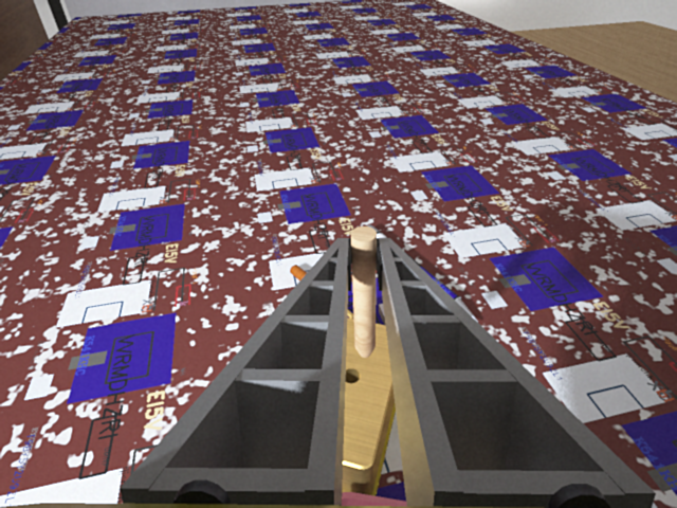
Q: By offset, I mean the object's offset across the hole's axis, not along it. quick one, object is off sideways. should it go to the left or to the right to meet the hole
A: to the left
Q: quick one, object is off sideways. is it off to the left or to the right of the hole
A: to the right
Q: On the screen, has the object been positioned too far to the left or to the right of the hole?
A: It has been positioned too far to the right.
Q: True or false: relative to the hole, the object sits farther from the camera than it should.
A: False
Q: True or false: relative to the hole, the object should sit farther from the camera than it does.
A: True
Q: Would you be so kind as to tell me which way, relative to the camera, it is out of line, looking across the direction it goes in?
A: Toward the camera
